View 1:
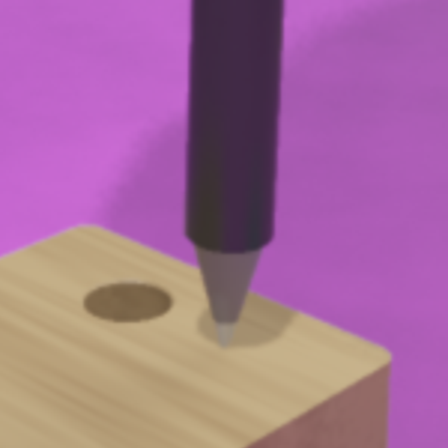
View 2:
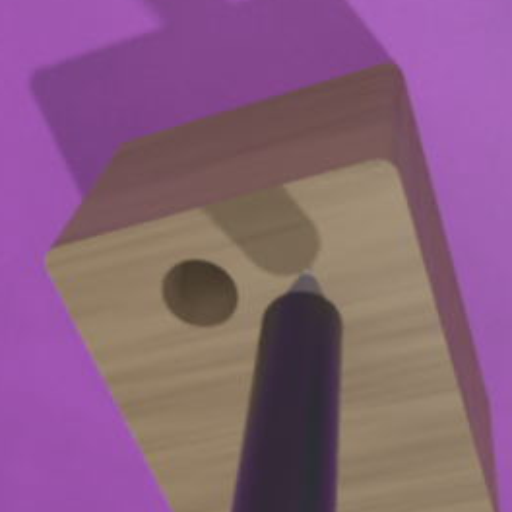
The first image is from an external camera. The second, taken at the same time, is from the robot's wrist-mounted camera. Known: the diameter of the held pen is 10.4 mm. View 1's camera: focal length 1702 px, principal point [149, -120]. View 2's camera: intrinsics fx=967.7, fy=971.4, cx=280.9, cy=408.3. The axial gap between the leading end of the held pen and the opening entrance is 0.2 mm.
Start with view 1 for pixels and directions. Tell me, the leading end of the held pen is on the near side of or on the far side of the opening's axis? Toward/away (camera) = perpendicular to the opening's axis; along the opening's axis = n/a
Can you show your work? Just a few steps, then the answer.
View 1: leading end at [224, 345], opening at [127, 300]
View 2: leading end at [307, 271], opening at [199, 295]
Let g be the gap along the axis, d the offset away from view 1's camera, and s the offset to the right in view 1
s ≈ 11.6 mm
In view 1 it looks -5.1 mm out along the axis: 0.89 g + 0.45 d - 0.01 s = -5.1
In view 2 it looks 12.8 mm across the axis (right is positive): -0.99 d + 0.13 s = 12.8
Solving: g = 0.2 mm, d = -11.4 mm
So: Near side
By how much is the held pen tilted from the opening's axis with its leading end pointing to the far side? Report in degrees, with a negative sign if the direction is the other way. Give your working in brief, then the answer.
Leading end at [224, 345]
30 mm back along its center line: [233, 106]
If it were straight, that would be at [228, 101]
The difference has a component of 4.2 px to the near side
At about 3.13 px/mm, that's 4.2 / 3.13 = 1.3 mm
Its back end leans asin(1.3 / 30) = 2° that way, so its leading end points to the far side
So: +2
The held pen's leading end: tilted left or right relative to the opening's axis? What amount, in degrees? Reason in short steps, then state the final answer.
Leading end at [224, 345]
30 mm back along its center line: [233, 106]
If it were straight, that would be at [228, 101]
The difference has a component of 4.5 px right
At about 8.93 px/mm, that's 4.5 / 8.93 = 0.5 mm
Its back end leans asin(0.5 / 30) = 1° that way, so its leading end points left
So: Left, 1 degree
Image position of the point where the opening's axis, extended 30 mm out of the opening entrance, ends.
[128, 68]
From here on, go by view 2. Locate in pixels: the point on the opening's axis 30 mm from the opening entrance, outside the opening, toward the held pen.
[152, 420]
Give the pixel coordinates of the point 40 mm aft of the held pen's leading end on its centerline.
[289, 454]
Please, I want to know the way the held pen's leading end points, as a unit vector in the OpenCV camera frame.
[0.07, -0.60, 0.80]
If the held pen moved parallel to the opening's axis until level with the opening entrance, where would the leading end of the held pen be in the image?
[307, 270]
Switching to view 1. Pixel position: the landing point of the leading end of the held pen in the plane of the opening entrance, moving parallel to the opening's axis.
[224, 347]
